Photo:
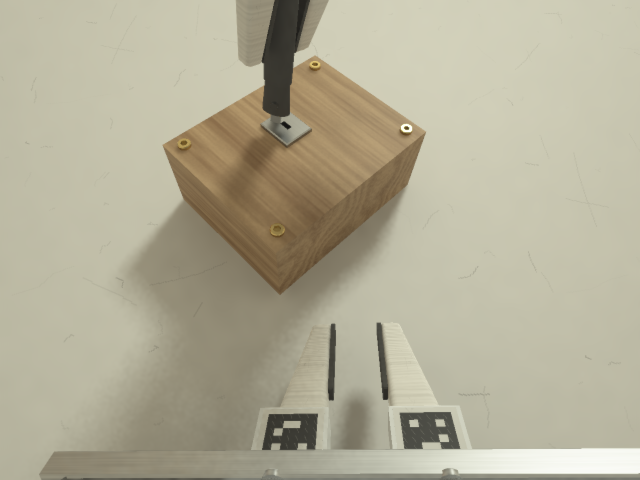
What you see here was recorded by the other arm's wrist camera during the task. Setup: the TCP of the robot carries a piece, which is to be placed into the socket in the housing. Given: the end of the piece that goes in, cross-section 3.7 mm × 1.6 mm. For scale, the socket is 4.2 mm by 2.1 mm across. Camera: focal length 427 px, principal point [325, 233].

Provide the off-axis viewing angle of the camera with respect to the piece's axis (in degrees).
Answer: 43°

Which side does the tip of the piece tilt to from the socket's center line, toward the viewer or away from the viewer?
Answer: Away

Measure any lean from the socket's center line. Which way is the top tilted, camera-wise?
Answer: Toward the camera.

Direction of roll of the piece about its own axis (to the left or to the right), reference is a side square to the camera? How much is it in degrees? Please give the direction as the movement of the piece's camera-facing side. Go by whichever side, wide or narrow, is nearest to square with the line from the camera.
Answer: Hard to tell from this view: probably between 33° left and 0°. A closer look or another angle would help.

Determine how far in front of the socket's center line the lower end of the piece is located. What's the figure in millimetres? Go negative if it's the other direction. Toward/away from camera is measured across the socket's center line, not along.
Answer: -2

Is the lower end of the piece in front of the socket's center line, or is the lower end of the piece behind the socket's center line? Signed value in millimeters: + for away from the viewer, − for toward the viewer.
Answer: 2

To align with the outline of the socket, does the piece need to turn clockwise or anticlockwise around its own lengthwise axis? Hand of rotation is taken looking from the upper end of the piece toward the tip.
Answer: Clockwise

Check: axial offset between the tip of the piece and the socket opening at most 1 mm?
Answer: Yes

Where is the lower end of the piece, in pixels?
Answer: [275, 121]

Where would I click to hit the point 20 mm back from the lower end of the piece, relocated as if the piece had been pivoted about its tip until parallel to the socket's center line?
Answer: [272, 75]

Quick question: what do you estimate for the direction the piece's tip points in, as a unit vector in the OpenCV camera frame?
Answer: [-0.14, 0.47, 0.87]

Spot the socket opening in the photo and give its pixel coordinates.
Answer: [285, 125]

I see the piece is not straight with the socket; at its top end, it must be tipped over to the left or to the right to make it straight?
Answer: It must be tipped to the left.

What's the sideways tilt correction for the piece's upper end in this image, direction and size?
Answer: Left, 4°

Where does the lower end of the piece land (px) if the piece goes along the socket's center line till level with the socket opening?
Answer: [275, 121]

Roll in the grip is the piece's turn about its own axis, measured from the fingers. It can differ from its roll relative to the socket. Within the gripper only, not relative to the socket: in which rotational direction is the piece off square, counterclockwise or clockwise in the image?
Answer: Counterclockwise

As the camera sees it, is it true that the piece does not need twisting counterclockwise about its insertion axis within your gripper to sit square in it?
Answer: Yes
